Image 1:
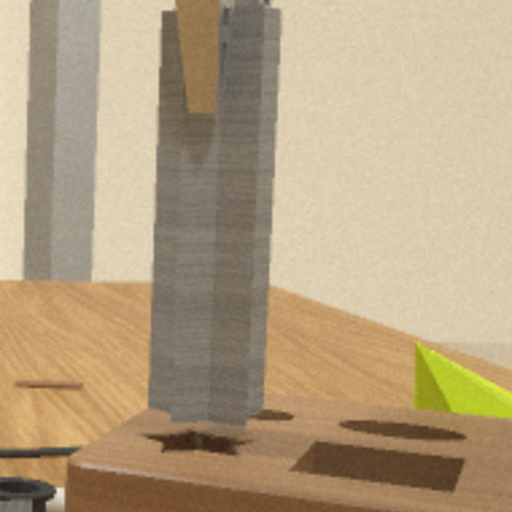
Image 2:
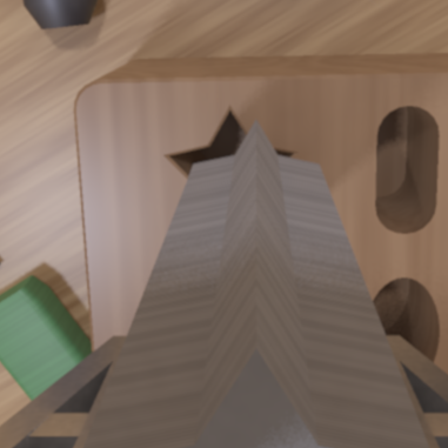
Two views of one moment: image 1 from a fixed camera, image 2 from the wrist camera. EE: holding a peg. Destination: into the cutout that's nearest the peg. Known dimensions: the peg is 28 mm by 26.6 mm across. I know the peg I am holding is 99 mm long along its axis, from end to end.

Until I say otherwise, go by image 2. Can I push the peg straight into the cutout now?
Not yet. Move the peg 5.6 mm to the left. Then guide it straight in.
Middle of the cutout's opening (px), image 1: (196, 441)
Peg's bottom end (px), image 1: (205, 414)
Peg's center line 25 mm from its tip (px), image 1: (209, 315)
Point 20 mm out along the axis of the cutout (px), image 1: (200, 361)
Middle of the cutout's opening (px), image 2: (231, 175)
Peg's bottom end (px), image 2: (256, 183)
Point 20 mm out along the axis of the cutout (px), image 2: (230, 200)
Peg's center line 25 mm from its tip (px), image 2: (256, 219)
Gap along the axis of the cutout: 5.9 mm
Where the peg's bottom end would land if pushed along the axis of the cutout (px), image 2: (255, 176)
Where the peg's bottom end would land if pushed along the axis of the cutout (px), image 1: (204, 437)
